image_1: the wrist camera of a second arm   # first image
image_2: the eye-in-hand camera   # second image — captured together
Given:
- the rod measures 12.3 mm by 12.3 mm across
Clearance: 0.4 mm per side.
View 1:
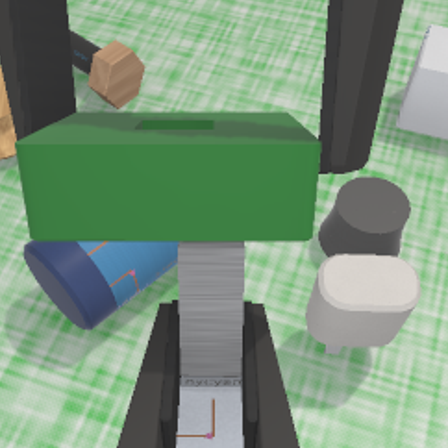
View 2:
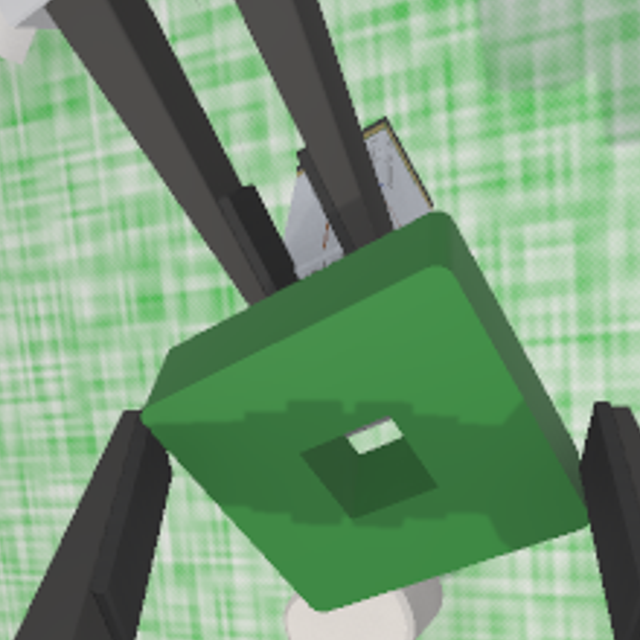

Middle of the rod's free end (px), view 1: (211, 235)
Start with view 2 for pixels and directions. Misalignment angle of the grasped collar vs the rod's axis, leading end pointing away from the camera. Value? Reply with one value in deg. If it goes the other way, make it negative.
2.7
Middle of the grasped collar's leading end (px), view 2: (375, 406)
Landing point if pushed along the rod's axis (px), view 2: (377, 379)
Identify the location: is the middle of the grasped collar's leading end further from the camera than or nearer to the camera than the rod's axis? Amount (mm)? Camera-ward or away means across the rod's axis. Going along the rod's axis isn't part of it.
5.0 mm nearer
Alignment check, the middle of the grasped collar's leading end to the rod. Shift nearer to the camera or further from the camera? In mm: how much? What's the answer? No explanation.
5.0 mm further
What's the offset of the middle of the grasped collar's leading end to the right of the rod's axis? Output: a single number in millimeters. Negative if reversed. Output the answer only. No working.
4.0
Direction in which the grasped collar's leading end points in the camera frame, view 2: [0.10, -0.67, 0.73]
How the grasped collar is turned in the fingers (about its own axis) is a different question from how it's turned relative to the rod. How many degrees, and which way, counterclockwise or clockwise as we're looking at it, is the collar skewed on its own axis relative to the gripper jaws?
29.3 degrees counterclockwise
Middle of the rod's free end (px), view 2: (347, 404)
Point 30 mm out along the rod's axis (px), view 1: (211, 57)
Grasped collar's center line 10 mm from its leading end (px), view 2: (371, 451)
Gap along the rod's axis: 6.0 mm
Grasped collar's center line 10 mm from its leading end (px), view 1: (176, 147)
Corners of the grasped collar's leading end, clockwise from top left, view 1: (84, 180), (282, 180), (314, 242), (26, 242)
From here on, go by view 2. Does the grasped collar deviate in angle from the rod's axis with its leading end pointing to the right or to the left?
Right
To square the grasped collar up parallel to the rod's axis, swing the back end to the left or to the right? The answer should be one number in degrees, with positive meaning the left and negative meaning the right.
-1.9
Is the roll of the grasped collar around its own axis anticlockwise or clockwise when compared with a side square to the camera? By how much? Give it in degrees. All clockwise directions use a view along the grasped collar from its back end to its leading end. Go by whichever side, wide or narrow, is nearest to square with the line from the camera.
34.3° anticlockwise
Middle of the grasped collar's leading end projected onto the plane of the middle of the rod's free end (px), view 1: (179, 238)
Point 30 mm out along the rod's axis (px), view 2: (334, 559)
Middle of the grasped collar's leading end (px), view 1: (178, 205)
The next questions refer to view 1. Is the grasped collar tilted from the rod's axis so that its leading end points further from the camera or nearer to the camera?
Further
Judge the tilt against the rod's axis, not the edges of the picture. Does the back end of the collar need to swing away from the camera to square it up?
Yes
